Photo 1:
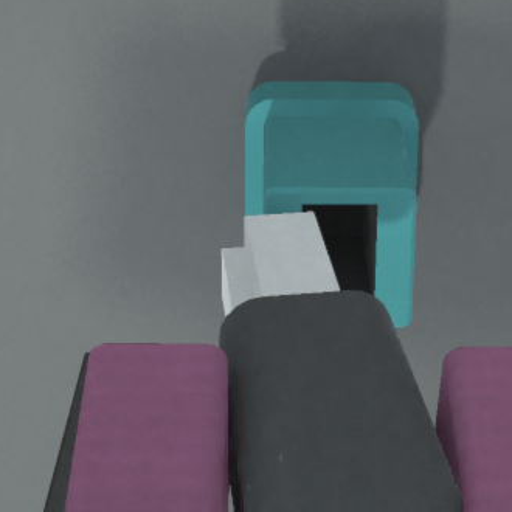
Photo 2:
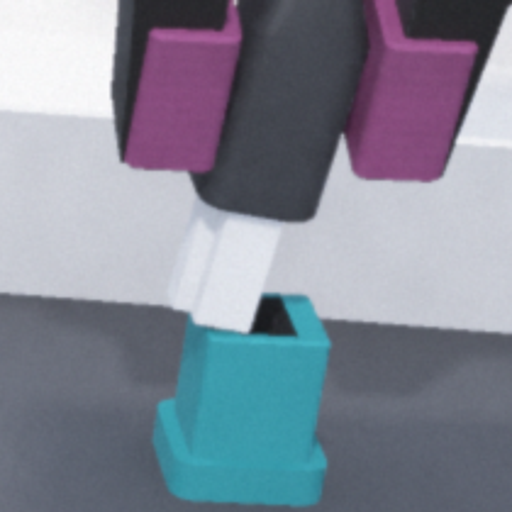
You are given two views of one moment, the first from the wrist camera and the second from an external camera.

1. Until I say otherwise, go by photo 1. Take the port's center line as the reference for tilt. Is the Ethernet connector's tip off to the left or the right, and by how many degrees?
The left, 8°
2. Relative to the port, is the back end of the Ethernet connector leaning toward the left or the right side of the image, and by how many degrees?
Toward the right side, 8 degrees
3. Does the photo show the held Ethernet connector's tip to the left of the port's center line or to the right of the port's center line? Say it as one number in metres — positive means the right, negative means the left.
-0.006
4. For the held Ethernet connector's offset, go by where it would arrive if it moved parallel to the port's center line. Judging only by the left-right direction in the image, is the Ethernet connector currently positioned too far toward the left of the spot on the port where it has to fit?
Yes
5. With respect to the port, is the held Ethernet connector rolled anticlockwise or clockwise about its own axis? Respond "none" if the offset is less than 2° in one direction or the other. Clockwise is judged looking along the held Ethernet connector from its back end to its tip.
none
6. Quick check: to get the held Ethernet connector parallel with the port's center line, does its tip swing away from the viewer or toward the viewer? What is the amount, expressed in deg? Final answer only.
Away, 1°
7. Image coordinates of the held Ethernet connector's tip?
[278, 266]
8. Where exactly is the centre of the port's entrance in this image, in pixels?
[338, 260]
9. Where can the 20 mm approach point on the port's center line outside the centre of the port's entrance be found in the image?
[351, 396]
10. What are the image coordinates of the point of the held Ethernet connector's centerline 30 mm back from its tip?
[338, 494]
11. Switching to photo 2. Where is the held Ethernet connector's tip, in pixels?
[213, 309]
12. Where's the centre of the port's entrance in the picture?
[260, 315]
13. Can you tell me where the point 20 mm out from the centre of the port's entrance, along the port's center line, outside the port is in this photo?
[285, 160]
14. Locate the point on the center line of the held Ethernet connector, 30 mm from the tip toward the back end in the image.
[286, 78]
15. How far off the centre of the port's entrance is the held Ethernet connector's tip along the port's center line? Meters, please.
0.001 m
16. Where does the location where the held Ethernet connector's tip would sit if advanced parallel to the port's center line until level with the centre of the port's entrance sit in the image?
[212, 314]
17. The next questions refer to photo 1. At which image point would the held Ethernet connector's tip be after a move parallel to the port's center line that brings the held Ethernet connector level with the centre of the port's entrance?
[278, 263]
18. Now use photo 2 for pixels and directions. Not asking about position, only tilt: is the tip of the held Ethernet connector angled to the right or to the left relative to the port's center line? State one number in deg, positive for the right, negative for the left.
-8
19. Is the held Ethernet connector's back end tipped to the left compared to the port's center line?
No
